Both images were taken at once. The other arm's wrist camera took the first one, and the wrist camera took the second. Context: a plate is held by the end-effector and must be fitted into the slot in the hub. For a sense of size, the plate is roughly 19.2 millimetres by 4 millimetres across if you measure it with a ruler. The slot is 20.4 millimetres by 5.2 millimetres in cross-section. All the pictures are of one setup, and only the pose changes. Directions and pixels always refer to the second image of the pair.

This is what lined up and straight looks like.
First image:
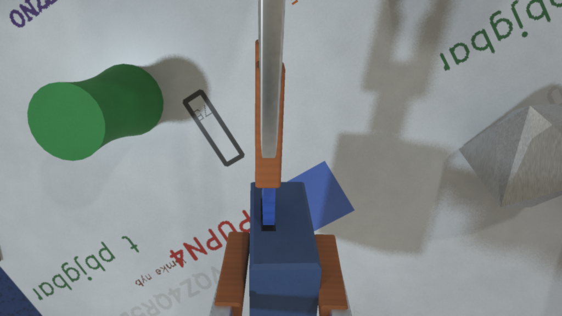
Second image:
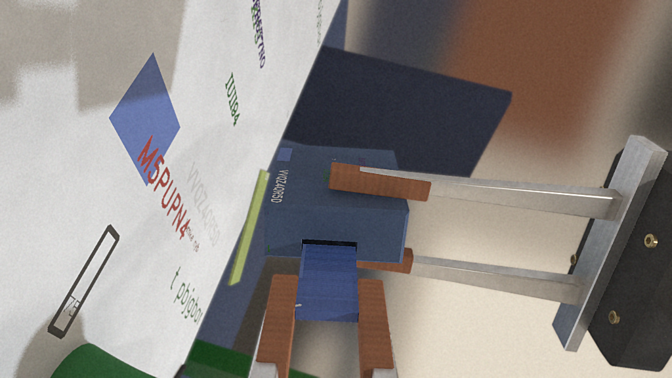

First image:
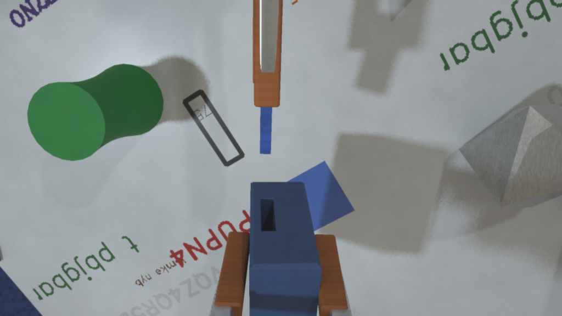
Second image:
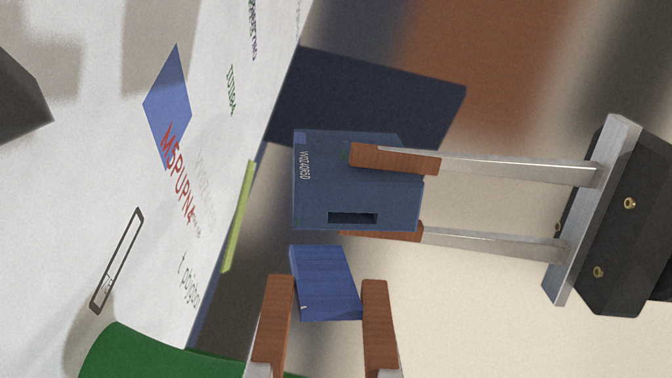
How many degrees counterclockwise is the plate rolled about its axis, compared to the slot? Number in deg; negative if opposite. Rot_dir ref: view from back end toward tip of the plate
-3

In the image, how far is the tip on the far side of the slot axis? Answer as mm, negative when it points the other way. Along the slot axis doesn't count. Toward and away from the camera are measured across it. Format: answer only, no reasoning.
-3
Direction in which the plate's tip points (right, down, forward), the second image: [-0.18, -0.45, 0.88]

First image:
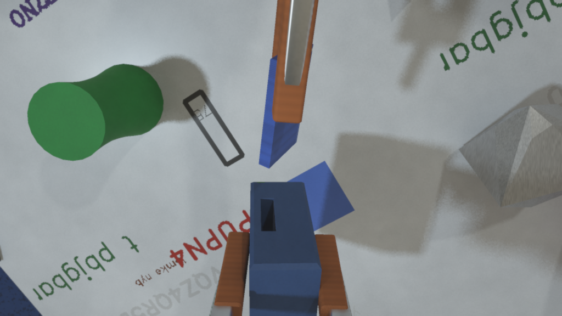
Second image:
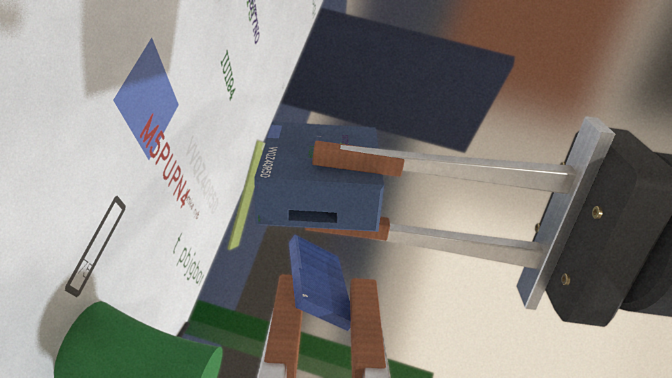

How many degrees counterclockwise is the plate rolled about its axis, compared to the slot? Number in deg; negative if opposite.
-32

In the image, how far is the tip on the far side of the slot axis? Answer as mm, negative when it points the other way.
-3
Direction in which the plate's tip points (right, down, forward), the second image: [-0.14, -0.44, 0.89]
